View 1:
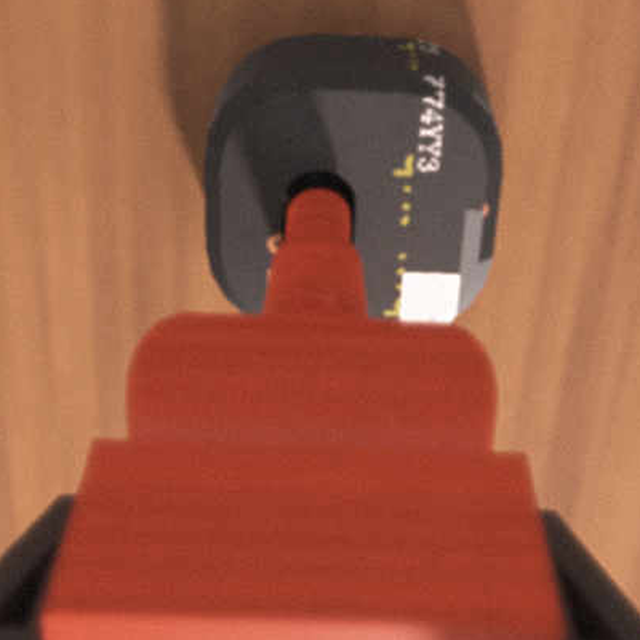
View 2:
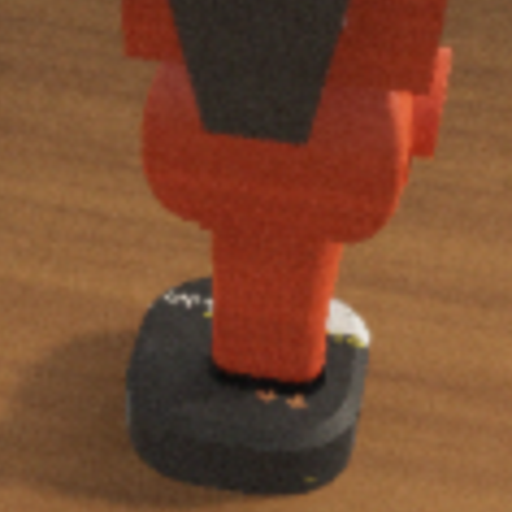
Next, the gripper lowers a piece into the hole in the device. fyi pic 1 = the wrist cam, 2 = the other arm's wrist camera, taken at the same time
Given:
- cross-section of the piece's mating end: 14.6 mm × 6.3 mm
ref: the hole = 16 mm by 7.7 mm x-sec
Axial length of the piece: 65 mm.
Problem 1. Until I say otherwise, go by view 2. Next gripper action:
It's lined up and straight, so slide it straight in.

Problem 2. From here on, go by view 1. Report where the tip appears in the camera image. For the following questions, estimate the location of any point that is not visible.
(317, 249)

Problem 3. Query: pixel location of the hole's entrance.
(317, 239)

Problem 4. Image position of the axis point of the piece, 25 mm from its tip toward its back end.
(312, 391)

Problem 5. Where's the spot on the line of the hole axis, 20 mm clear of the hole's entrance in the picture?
(314, 345)

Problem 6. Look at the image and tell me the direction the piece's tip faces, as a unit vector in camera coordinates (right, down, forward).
[0.00, -0.50, 0.86]

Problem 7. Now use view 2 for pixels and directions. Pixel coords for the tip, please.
(266, 359)

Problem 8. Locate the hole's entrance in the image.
(265, 370)

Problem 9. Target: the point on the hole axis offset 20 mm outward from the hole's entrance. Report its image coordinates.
(275, 254)

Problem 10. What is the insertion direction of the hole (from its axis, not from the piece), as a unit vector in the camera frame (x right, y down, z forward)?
[-0.02, 0.63, 0.78]

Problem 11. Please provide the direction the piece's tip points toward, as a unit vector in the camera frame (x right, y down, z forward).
[-0.02, 0.63, 0.78]

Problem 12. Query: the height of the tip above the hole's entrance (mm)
2

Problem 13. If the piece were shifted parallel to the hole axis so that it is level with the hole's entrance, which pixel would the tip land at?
(265, 370)

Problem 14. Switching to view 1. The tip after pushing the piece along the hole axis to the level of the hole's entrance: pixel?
(317, 239)
